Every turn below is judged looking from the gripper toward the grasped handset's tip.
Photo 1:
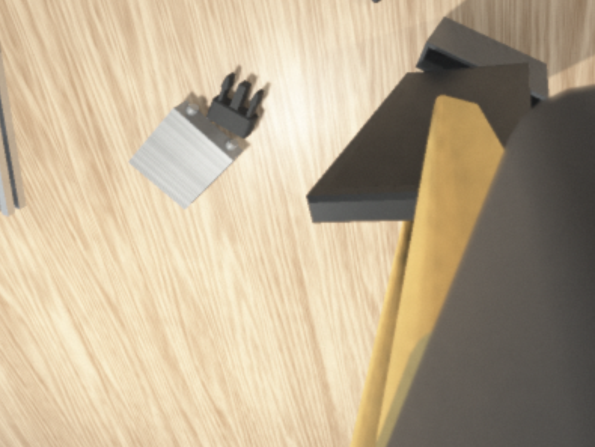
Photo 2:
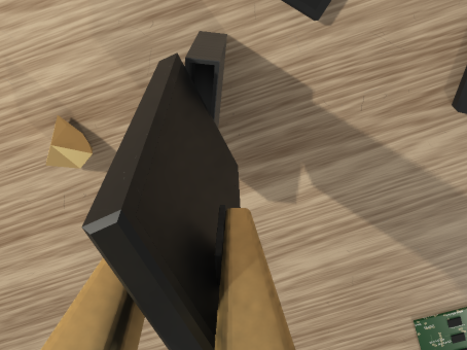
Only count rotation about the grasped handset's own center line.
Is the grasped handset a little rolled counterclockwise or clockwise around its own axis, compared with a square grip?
Counterclockwise
